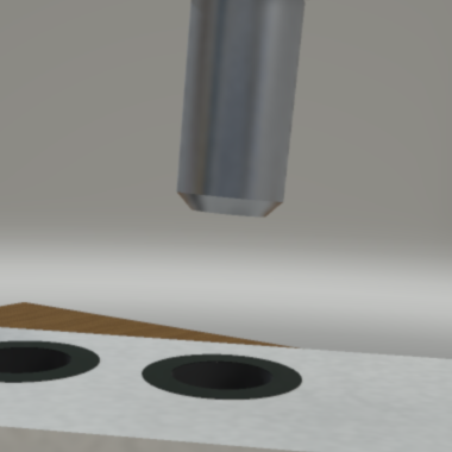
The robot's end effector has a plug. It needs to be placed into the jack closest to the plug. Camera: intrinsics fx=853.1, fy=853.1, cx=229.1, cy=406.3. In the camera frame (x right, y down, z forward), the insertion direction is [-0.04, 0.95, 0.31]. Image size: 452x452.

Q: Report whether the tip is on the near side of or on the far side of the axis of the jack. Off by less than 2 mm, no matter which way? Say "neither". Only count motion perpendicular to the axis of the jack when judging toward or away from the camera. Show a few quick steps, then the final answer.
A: Tip at (228, 213), jack at (222, 375)
Gap along the axis ≈ 9.7 mm
Pushed straight in, it lands at (221, 393)
Its miss has a component of 17.8 px to the near side
Scale that way ≈ 5.06 px/mm
Offset = 17.8 / 5.06 = 3.5 mm
Answer: Near side
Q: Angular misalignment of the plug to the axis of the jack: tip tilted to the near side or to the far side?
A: Near side
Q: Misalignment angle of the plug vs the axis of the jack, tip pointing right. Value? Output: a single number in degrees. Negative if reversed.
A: -3
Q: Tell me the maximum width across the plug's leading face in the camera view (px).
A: 75
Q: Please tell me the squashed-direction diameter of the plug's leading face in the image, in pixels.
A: 3
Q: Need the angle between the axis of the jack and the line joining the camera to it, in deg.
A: 74
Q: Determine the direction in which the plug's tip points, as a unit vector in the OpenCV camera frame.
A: [-0.09, 0.96, 0.26]
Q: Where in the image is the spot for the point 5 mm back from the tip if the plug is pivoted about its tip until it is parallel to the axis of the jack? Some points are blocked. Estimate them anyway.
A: (232, 110)
